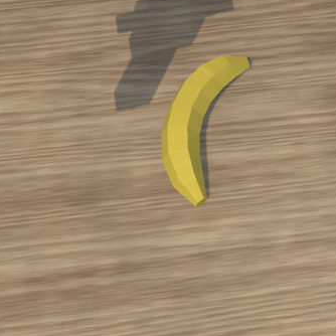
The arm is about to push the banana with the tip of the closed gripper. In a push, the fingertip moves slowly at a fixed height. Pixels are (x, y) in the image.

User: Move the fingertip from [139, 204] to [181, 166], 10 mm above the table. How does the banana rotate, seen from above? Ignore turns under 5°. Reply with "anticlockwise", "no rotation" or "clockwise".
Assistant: anticlockwise
